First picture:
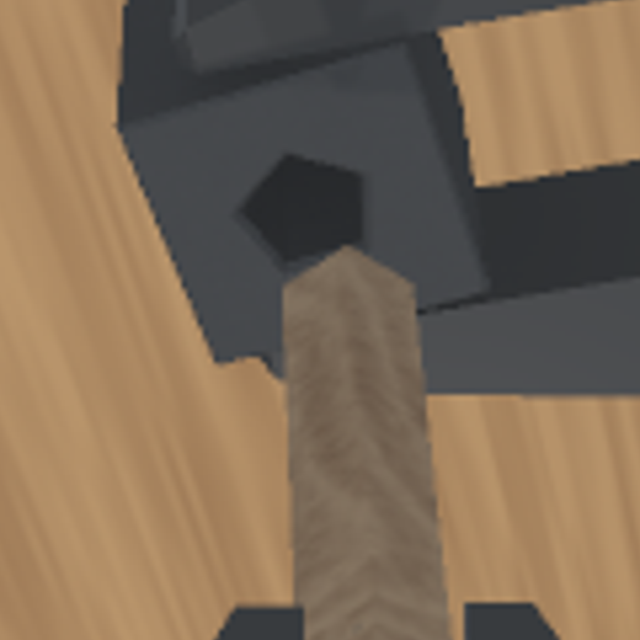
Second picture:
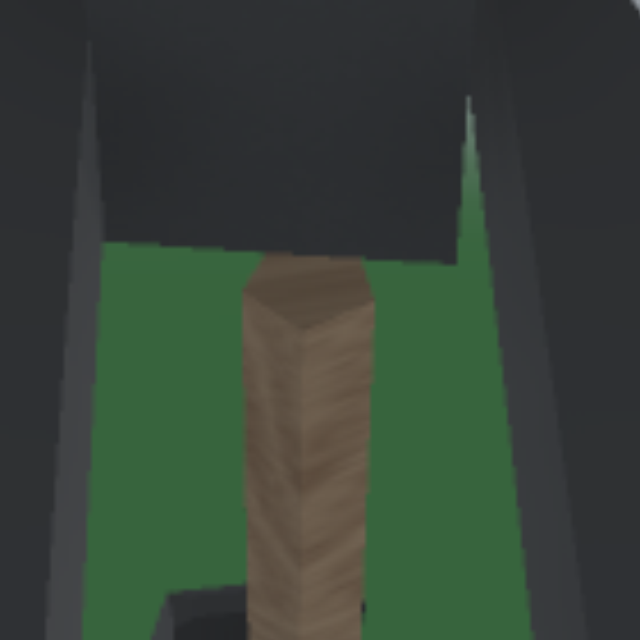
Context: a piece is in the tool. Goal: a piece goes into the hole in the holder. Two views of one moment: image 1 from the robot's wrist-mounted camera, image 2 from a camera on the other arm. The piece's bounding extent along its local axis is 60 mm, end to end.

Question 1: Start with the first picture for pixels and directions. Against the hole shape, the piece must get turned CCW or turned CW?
CCW
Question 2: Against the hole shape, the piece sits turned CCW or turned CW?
CW
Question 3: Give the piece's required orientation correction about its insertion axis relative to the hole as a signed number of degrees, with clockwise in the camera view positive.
-17°
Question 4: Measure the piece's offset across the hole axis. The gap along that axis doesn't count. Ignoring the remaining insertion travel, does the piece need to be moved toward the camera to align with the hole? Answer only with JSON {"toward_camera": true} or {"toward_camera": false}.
{"toward_camera": true}
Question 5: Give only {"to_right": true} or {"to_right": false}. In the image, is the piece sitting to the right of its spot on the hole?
{"to_right": true}
